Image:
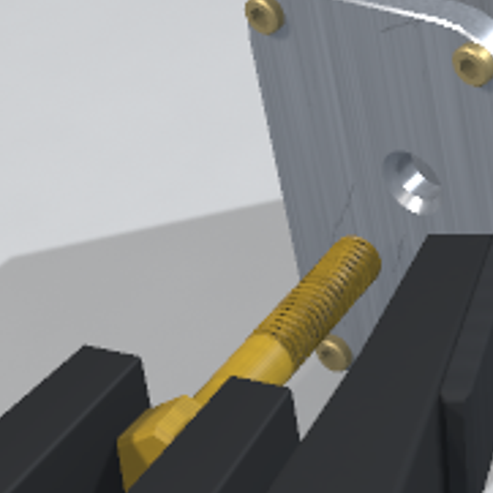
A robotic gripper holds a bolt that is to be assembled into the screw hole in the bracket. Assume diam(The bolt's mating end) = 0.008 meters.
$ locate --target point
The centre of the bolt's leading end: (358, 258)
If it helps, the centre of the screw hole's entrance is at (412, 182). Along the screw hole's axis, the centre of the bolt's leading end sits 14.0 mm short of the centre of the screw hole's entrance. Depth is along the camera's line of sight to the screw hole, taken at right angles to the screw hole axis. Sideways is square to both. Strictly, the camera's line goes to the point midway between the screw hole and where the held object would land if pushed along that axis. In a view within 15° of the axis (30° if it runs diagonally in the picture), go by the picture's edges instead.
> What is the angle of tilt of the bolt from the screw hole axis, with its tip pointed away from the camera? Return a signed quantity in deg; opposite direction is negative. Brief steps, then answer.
Tip at (358, 258)
20 mm back along its center line: (282, 342)
If it were straight, that would be at (263, 349)
The difference has a component of 15.9 px closer to the camera
At about 4.17 px/mm, that's 15.9 / 4.17 = 3.8 mm
Its tail end leans asin(3.8 / 20) = 11° that way, so its tip points farther from the camera
=> 11
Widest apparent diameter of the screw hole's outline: 54 px
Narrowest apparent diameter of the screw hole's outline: 34 px
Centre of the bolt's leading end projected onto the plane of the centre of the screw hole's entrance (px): (417, 200)
